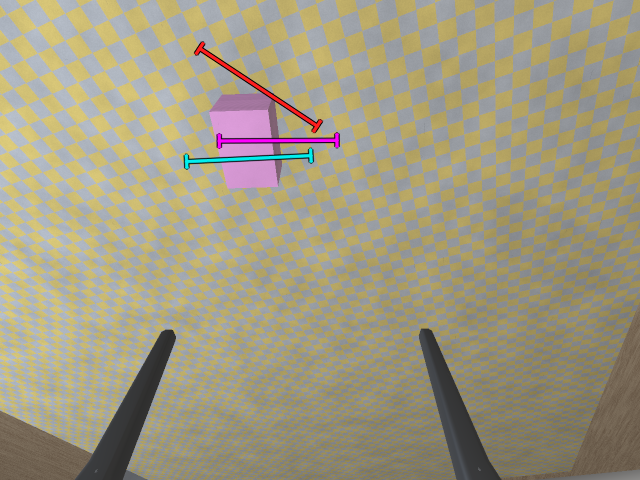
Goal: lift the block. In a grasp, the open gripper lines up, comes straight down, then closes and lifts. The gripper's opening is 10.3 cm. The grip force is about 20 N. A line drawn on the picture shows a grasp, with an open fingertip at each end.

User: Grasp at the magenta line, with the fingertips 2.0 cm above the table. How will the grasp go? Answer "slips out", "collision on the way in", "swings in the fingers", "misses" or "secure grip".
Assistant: secure grip

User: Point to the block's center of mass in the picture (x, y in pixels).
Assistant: (250, 141)
